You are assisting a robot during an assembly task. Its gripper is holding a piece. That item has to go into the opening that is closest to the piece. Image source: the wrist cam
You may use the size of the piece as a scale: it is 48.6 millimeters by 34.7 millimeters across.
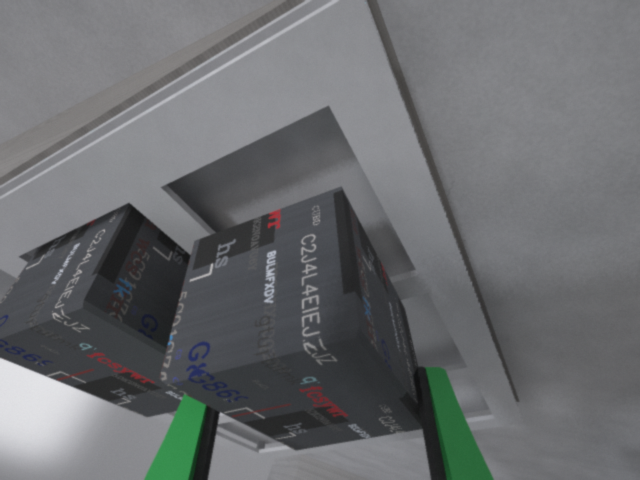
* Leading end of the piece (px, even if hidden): [312, 275]
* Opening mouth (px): [304, 236]
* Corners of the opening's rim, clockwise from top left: [160, 187], [328, 105], [418, 274], [291, 311]
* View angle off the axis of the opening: 46 degrees
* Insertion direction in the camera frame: [0.00, -0.73, 0.69]
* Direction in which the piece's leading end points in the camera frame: [-0.04, -0.73, 0.68]
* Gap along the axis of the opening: 2.3 mm
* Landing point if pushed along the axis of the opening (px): [313, 268]
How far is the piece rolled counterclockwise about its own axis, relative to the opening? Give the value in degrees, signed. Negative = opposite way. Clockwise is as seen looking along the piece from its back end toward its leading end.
-3
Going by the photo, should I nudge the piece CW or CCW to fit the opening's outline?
Nudge it 3° CCW.
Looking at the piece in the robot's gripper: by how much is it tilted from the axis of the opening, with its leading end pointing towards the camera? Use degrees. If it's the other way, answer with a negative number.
0
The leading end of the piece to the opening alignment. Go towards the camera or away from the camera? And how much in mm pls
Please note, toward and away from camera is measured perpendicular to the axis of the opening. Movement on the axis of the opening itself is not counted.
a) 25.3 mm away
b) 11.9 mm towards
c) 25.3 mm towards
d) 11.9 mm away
b
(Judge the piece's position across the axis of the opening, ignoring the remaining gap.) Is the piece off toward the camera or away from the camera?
away from the camera
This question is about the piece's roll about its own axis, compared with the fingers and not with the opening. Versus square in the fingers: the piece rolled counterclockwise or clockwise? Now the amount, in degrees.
26 degrees counterclockwise
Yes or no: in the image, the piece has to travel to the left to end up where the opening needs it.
Yes
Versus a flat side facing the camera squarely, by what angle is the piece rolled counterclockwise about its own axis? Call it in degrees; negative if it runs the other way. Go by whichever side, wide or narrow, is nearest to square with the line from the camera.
+24
